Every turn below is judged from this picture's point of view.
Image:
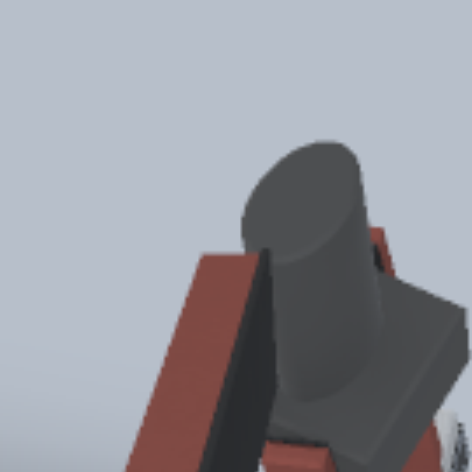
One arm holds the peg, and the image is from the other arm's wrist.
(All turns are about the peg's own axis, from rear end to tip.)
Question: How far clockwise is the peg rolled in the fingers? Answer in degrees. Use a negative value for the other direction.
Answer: 18
